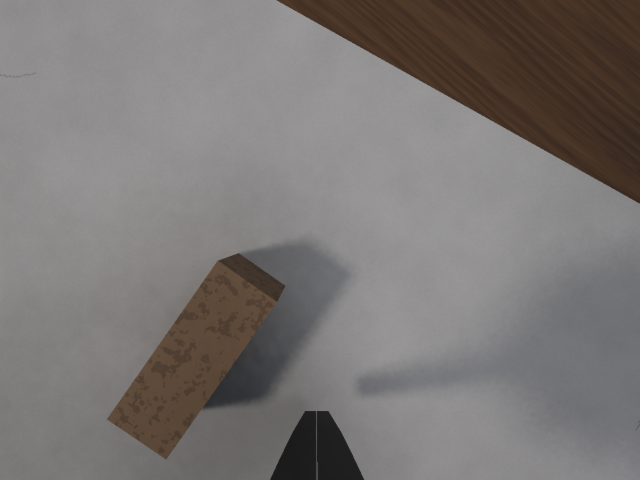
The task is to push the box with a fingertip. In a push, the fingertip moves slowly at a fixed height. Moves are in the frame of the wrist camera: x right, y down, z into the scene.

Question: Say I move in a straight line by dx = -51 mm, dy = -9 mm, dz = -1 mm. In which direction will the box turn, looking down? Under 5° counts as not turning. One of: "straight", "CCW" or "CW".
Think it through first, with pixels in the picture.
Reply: The push goes from [316, 420] to [180, 397].
In the picture, it goes mostly left.
The center of mass is at [206, 344]. Projected to the push's height, it's at [201, 349].
The push's line passes below the center of mass.
Pushing left, below the center of mass, turns it clockwise.
Answer: CW

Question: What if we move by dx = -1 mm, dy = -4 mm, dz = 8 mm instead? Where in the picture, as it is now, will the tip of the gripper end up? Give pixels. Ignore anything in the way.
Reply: [314, 401]

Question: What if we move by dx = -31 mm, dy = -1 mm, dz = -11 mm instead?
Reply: [226, 429]
